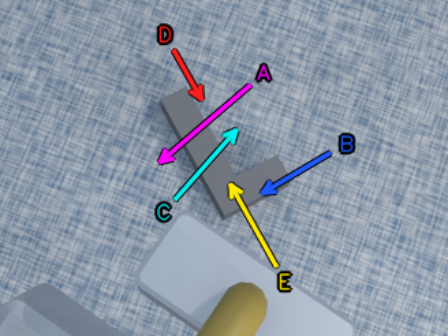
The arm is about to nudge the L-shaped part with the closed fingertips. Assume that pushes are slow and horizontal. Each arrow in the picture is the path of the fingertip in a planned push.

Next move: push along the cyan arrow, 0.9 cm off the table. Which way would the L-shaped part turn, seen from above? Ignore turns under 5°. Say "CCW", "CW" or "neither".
CW
